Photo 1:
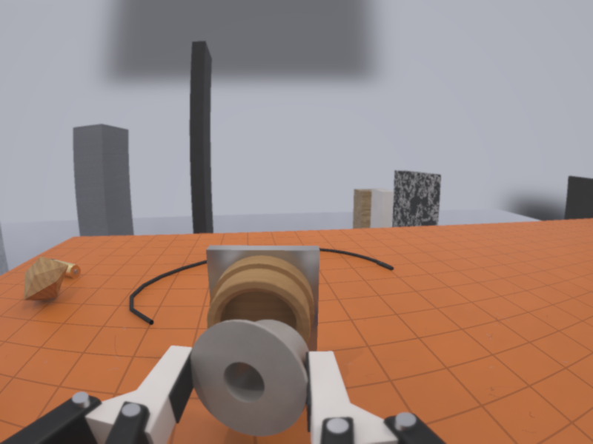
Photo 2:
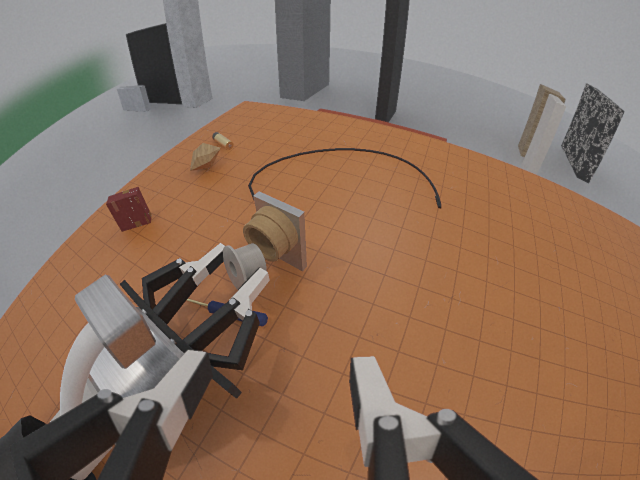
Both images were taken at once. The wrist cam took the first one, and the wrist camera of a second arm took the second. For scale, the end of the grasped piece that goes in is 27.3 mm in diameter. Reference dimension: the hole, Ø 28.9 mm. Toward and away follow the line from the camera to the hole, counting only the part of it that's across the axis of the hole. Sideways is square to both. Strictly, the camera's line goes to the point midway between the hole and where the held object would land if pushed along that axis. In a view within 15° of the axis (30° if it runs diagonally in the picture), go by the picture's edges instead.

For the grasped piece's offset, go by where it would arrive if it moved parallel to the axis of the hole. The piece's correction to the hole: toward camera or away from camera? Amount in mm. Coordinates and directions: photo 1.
Toward camera, 3.8 mm.
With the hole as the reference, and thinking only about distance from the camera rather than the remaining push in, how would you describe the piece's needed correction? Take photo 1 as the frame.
Closer to the camera
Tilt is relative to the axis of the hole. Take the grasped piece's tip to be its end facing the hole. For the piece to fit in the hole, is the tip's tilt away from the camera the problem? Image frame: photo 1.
Yes
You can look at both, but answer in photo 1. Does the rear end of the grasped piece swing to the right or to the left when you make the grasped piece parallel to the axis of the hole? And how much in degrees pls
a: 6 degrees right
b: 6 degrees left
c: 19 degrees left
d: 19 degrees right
d
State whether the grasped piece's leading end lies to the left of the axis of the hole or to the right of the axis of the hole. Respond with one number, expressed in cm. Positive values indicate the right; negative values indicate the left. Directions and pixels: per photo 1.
0.65
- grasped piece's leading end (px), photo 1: (271, 357)
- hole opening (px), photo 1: (257, 329)
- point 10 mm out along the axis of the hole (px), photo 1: (254, 343)
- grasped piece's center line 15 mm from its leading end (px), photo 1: (253, 374)
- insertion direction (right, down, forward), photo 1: [0.00, -0.20, 0.98]
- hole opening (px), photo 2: (260, 243)
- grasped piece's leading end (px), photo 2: (257, 259)
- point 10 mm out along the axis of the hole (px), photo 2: (251, 251)
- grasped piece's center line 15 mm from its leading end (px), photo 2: (240, 266)
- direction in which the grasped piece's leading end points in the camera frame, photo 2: [0.76, -0.30, 0.58]
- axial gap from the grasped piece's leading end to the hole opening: 1.11 cm
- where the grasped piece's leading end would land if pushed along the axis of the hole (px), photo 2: (266, 250)
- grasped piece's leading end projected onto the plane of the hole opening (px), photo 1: (273, 340)
